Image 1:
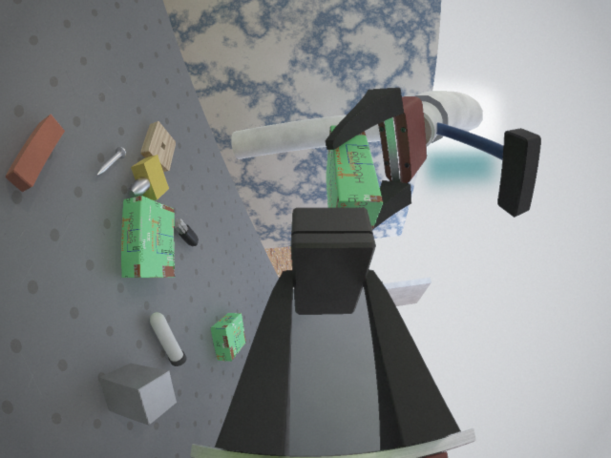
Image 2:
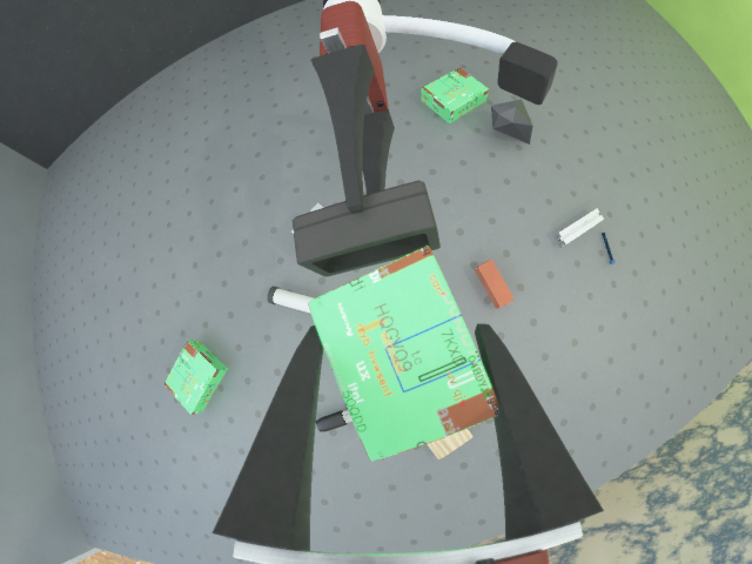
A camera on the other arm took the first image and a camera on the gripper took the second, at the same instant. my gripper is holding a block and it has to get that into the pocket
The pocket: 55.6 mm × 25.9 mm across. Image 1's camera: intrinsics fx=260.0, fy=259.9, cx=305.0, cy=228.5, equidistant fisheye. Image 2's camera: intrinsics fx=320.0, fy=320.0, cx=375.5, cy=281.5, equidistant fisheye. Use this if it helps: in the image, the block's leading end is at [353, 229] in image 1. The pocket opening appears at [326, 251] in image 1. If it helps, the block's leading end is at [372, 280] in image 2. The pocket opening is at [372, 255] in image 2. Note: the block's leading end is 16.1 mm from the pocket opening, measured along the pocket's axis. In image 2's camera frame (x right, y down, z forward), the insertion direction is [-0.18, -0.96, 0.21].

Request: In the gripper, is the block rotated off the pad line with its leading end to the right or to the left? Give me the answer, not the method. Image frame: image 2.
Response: Left
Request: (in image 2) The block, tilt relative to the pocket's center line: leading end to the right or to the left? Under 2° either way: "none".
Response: Left
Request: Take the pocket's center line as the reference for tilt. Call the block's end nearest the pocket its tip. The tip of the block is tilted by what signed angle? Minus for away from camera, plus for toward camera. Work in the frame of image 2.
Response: -2°
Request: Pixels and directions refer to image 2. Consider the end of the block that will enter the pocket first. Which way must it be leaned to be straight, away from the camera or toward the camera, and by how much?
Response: Toward the camera, 2°
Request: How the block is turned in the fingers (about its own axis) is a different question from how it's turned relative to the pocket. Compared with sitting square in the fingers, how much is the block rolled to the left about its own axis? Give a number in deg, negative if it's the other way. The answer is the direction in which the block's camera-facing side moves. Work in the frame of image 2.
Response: 16
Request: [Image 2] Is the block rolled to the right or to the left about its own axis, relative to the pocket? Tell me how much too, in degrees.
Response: 0°
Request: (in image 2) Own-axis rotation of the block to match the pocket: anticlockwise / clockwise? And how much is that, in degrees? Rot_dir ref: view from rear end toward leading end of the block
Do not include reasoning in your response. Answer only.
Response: 0°
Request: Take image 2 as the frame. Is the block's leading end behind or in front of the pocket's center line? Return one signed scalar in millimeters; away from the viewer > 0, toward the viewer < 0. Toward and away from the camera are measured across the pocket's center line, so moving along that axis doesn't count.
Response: -17
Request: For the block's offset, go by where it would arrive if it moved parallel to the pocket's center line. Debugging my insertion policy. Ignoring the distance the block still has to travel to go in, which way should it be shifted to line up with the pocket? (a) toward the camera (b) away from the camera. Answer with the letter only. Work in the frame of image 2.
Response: b
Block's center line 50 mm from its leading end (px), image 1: [345, 171]
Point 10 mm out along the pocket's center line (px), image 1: [325, 238]
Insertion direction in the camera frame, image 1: [0.00, 0.71, -0.70]
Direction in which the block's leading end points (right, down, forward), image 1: [0.00, 0.84, -0.54]
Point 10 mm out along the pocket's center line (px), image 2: [376, 274]
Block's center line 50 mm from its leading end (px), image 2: [419, 390]
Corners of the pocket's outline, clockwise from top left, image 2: [310, 263], [425, 232], [430, 248], [330, 273]
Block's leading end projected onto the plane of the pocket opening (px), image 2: [366, 244]
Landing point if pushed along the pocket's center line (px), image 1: [357, 249]
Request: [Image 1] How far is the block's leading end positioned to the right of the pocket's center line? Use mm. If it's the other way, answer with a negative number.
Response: 17
